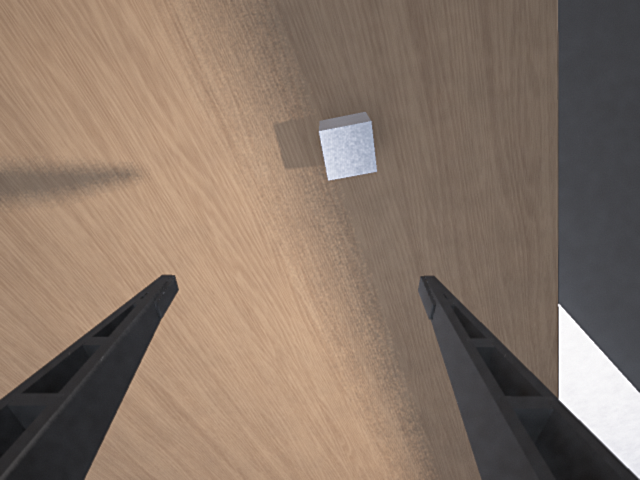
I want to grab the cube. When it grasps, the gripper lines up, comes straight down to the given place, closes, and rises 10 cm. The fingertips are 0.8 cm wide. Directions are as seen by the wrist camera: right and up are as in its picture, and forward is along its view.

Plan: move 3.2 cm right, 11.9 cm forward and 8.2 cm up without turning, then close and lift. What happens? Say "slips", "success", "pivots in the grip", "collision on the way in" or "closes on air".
closes on air

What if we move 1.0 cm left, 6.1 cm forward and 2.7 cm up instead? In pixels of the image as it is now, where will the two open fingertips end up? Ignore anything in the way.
(203, 222) and (370, 222)

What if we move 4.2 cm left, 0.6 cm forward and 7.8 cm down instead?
(83, 466) and (314, 468)

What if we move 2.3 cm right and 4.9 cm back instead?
(185, 305) and (563, 307)

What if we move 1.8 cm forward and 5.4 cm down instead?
(194, 395) and (407, 396)
